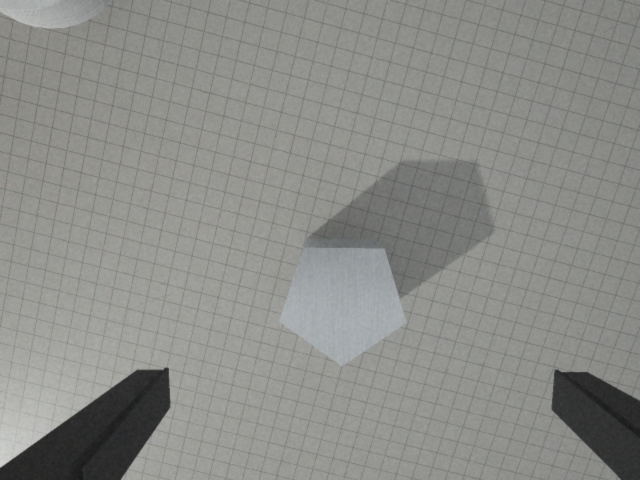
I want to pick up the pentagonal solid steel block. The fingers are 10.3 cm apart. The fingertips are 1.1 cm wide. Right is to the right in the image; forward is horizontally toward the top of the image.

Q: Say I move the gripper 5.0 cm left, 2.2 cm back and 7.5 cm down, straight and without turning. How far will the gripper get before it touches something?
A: All the way

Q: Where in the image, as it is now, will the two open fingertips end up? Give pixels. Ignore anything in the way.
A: [121, 353] and [348, 354]
